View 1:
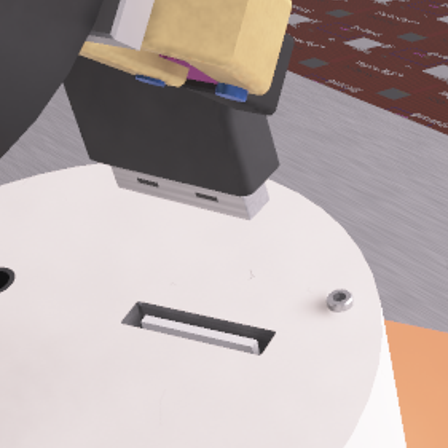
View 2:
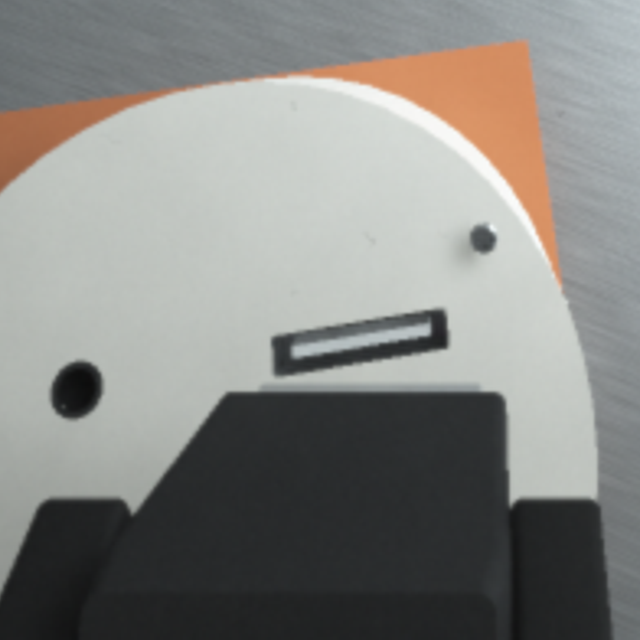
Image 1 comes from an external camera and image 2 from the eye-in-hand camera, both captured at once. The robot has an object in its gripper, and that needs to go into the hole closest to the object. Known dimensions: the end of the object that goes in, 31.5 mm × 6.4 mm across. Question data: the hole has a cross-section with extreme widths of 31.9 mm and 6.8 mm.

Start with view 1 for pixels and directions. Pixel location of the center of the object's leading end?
(192, 193)
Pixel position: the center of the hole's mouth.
(197, 327)
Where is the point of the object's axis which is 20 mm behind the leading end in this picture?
(163, 103)
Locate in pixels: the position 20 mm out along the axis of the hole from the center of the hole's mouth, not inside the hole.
(176, 246)
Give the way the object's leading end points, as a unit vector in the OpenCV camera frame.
[0.22, 0.86, 0.46]
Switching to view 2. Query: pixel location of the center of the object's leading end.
(370, 408)
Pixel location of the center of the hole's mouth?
(360, 342)
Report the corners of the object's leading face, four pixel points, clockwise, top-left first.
(261, 383), (481, 383), (481, 434), (258, 434)
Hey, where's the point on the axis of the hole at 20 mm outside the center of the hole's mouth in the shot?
(344, 389)
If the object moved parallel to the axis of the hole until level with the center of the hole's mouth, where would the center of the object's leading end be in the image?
(391, 329)
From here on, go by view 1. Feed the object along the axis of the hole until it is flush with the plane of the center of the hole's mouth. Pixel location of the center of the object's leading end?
(225, 328)
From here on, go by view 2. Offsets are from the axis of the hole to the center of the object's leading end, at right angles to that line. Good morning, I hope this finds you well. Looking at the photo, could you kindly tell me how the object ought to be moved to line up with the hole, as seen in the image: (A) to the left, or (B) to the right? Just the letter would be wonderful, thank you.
A
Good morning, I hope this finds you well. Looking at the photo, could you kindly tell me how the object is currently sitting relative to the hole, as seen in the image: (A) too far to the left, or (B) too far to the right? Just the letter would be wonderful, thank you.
B
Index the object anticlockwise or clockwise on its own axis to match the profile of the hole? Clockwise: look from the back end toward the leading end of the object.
anticlockwise
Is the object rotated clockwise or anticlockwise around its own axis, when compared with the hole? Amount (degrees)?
clockwise, 8 deg
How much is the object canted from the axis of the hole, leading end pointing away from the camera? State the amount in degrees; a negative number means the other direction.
-2
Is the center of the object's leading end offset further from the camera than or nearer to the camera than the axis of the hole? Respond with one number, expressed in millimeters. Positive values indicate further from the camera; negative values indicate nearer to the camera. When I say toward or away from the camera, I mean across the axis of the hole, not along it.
-3.5
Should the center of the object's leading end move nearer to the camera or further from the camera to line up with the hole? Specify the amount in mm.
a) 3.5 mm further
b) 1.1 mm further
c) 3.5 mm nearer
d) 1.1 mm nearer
a
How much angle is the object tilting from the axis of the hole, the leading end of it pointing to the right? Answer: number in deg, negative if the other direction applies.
2
